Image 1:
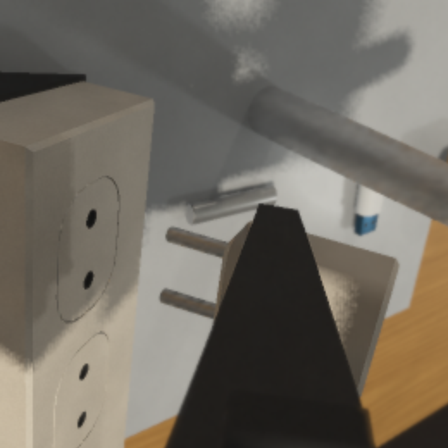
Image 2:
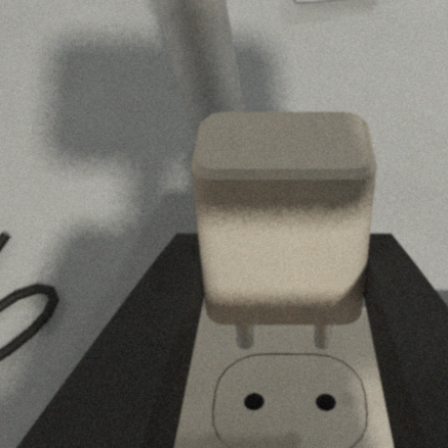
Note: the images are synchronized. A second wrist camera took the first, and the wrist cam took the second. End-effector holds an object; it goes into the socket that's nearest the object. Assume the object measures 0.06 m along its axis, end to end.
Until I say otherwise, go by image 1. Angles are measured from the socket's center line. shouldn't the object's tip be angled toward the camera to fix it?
yes

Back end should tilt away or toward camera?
away
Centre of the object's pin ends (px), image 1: [165, 265]
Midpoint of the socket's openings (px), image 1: [90, 250]
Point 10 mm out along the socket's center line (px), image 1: [123, 259]
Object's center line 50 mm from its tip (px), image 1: [342, 318]
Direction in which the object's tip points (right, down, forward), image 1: [-0.95, -0.28, 0.16]
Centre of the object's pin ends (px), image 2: [283, 343]
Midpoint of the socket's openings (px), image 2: [289, 401]
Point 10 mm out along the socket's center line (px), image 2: [290, 377]
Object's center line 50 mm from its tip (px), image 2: [283, 181]
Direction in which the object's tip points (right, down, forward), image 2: [0.00, 0.82, 0.57]
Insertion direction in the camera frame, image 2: [0.00, 0.84, 0.54]
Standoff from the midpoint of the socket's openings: 22 mm
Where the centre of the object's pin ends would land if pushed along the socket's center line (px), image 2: [283, 400]
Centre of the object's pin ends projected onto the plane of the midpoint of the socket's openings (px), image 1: [91, 244]

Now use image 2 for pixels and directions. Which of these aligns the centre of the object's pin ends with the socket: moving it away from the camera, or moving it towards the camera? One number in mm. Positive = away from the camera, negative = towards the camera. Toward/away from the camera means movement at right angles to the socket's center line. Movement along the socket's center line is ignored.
-1
